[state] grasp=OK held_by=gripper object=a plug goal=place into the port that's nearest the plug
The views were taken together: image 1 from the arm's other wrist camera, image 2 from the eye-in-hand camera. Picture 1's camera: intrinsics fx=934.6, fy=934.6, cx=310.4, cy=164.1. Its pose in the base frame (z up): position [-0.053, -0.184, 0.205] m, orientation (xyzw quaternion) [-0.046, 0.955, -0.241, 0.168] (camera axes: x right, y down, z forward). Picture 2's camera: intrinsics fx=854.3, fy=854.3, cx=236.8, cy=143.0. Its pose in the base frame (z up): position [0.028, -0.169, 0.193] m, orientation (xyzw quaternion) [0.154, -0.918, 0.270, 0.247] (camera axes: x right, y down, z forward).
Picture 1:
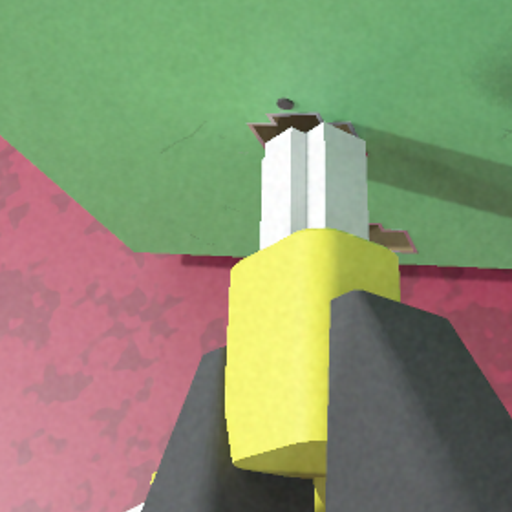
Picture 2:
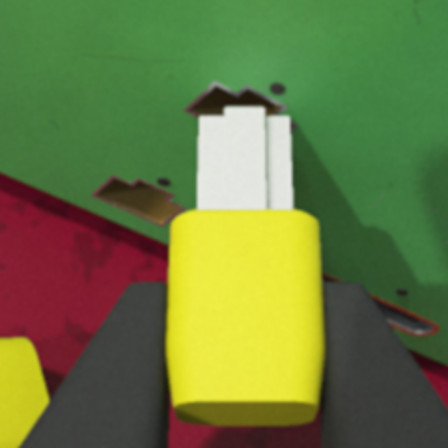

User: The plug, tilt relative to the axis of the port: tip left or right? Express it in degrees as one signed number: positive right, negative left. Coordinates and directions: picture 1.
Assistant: -9

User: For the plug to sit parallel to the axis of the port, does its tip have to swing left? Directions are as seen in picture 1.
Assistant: No

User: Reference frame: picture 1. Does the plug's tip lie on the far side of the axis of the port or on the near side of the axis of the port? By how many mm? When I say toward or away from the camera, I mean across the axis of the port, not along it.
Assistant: Near side, 0.2 mm

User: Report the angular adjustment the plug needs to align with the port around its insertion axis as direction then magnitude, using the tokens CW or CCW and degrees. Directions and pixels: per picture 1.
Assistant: CW 32

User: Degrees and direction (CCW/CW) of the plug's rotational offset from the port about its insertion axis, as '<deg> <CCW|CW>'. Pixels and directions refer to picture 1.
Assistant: 32 CCW

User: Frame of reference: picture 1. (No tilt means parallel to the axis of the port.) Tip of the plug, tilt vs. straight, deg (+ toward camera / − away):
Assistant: -4°

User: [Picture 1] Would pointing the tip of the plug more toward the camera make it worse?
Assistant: No
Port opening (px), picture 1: (308, 139)
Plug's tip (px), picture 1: (313, 149)
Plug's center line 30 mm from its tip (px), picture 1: (313, 392)
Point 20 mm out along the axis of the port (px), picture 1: (278, 292)
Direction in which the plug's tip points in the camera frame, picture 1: [0.00, -0.87, 0.50]
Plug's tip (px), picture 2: (244, 128)
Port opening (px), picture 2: (240, 117)
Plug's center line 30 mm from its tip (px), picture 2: (245, 350)
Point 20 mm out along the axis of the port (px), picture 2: (216, 249)
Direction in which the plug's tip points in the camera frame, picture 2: [0.00, -0.87, 0.50]
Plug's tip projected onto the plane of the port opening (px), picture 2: (245, 120)
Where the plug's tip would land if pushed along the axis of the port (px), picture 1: (315, 140)
